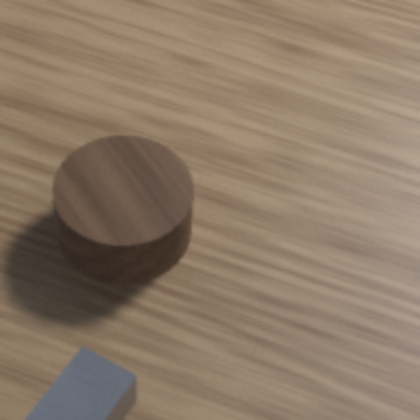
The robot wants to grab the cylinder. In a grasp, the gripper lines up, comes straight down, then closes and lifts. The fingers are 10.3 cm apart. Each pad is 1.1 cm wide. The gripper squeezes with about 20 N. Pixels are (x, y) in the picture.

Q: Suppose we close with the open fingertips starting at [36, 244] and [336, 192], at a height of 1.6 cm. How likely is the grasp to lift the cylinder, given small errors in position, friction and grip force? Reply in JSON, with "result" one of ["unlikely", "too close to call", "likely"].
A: {"result": "too close to call"}
